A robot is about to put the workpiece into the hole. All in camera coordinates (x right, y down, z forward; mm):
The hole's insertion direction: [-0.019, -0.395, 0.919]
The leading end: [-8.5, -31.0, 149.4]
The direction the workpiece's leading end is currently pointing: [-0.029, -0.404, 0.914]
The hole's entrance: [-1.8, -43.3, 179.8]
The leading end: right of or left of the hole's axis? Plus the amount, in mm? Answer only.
7.3 mm left

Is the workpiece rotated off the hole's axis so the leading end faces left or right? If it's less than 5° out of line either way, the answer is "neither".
neither

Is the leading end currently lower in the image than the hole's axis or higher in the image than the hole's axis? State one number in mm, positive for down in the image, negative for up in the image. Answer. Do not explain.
-0.7

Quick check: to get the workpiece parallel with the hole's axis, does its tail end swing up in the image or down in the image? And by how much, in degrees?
1° up
